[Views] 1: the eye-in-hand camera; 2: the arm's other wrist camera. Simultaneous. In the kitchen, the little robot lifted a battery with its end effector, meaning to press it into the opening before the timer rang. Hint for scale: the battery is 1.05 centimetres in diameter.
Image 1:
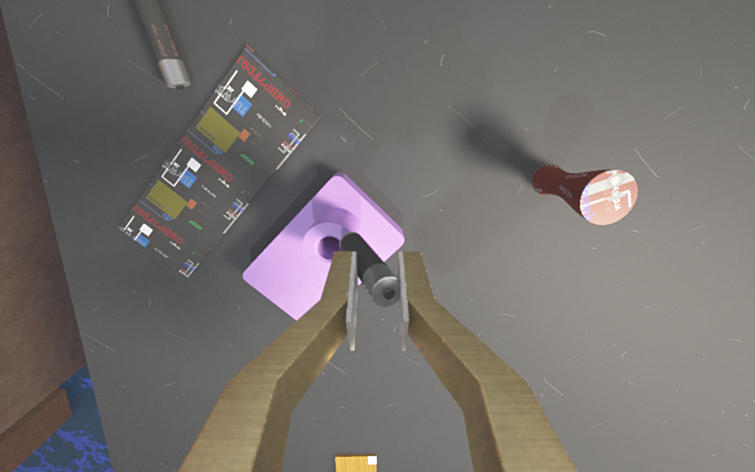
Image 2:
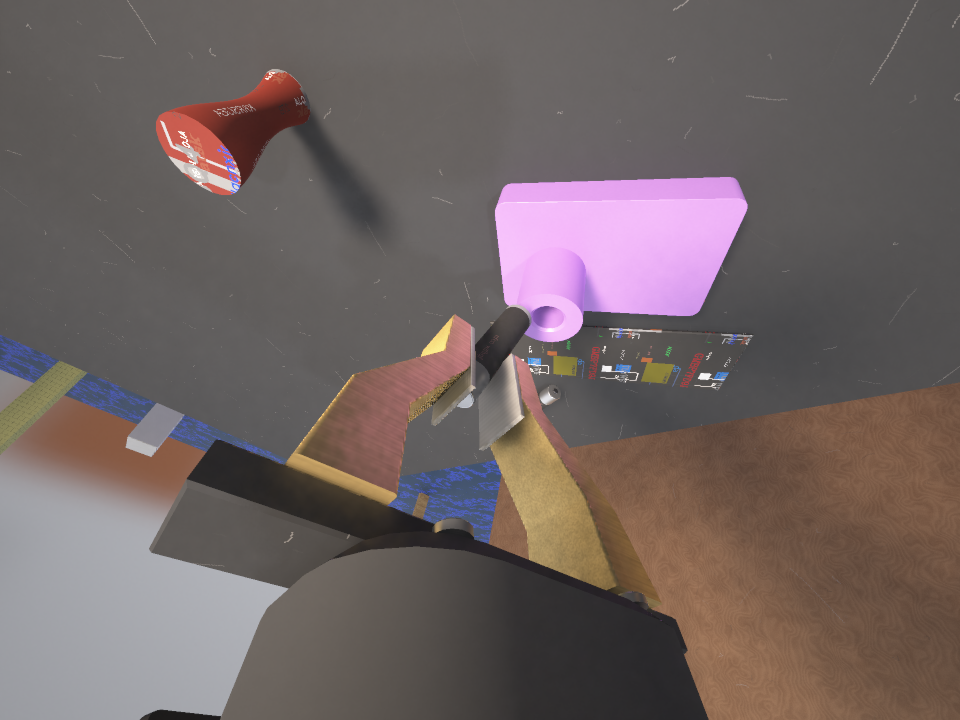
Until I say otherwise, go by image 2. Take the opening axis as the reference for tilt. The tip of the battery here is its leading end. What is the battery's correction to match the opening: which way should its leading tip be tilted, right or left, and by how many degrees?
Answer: Left, 15 degrees

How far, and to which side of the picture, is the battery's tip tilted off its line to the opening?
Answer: 15° to the right

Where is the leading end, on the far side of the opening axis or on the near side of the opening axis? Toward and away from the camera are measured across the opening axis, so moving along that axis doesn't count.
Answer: Near side

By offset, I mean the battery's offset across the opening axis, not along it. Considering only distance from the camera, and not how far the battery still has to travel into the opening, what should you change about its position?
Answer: Move it farther from the camera

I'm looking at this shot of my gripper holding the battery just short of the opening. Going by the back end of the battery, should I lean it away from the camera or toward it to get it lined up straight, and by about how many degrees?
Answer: Away from the camera, 12°

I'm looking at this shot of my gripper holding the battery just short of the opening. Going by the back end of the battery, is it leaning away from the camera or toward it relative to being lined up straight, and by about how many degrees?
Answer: Toward the camera, 12°
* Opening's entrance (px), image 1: (329, 249)
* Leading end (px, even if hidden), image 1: (351, 242)
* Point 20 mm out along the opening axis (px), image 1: (322, 268)
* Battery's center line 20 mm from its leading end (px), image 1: (364, 261)
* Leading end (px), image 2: (518, 316)
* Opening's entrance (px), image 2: (547, 319)
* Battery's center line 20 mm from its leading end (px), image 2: (494, 347)
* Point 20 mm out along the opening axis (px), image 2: (541, 362)
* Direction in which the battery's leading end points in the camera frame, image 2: [0.46, -0.57, 0.68]
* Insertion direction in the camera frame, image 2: [0.22, -0.78, 0.58]
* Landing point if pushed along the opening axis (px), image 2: (519, 310)
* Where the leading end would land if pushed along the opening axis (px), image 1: (351, 240)
